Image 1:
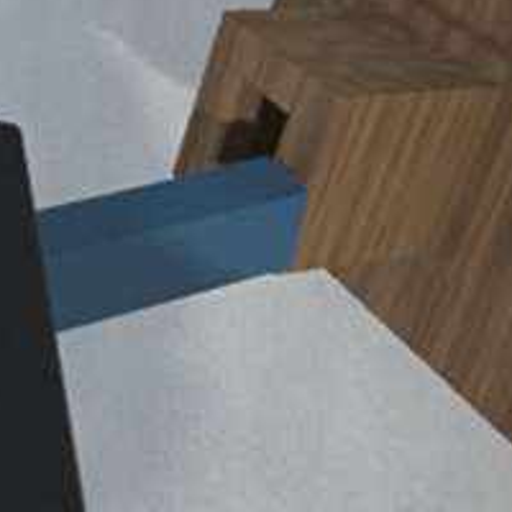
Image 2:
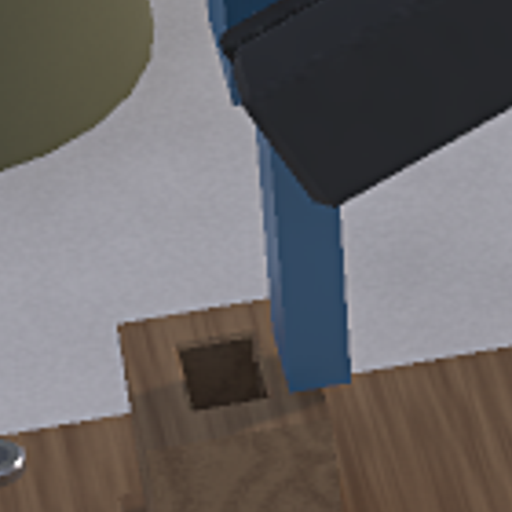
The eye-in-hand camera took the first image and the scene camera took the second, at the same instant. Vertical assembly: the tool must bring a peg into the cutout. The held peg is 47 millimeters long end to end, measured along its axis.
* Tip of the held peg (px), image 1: x=279, y=211

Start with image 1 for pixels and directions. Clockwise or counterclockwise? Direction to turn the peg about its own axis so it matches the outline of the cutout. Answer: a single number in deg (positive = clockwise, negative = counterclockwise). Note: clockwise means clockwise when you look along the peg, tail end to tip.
1
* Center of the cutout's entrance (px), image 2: x=222, y=370
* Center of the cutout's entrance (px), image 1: x=247, y=139
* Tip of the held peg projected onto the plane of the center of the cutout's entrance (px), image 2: x=313, y=371

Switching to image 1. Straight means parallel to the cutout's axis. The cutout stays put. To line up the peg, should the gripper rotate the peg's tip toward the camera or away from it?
Rotate the tip 3° away from the camera.

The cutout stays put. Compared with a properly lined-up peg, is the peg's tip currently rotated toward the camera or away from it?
The tip is rotated 3° toward the camera.

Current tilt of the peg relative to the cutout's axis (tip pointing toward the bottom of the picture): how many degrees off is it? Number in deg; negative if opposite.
-6

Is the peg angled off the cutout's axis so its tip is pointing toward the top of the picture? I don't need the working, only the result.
Yes

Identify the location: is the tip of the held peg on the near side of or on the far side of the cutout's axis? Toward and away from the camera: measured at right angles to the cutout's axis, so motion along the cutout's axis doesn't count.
Near side

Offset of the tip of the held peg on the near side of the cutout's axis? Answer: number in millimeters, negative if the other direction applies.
4.4
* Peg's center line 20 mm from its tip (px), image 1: x=81, y=262
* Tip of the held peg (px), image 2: x=311, y=356
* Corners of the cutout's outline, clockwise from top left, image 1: x=239, y=78, x=285, y=115, x=255, y=201, x=212, y=161
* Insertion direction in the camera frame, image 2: [0.02, 0.76, 0.65]
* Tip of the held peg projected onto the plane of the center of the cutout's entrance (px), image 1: x=293, y=210

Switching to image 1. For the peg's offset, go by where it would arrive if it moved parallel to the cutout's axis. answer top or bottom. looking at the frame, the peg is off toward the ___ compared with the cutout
bottom

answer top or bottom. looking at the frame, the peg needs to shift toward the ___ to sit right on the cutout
top
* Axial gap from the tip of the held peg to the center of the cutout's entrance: 1.6 mm
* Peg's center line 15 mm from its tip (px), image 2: x=301, y=223

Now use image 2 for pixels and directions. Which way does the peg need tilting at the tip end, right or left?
Right

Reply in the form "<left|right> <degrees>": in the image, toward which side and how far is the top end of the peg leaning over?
right 2
